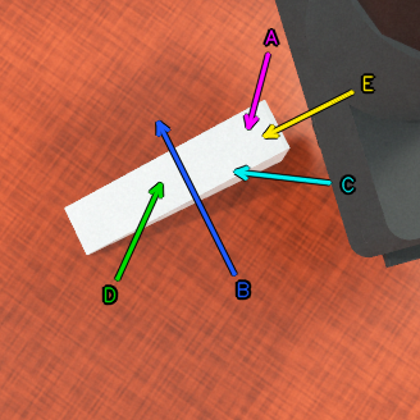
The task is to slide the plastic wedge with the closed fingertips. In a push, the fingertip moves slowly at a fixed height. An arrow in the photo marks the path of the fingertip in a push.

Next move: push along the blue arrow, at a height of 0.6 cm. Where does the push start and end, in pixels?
From [234, 274] to [158, 123]

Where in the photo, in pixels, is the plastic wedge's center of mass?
[200, 168]

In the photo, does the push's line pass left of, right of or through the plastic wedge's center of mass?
Left of it

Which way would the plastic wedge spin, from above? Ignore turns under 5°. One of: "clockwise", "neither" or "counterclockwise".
clockwise
